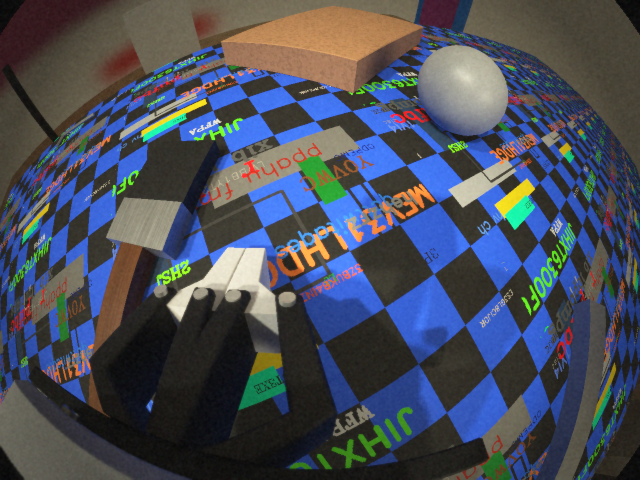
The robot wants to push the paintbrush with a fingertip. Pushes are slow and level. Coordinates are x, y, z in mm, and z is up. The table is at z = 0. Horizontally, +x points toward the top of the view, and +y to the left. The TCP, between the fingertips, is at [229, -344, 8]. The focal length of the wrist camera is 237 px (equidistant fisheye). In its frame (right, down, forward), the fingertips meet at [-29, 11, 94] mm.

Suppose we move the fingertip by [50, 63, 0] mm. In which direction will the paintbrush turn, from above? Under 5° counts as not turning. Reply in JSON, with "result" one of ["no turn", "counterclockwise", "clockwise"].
{"result": "counterclockwise"}

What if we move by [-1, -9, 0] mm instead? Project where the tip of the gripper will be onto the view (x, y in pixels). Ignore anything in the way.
[270, 268]

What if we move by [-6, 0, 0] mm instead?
[247, 281]

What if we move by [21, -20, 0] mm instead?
[299, 223]
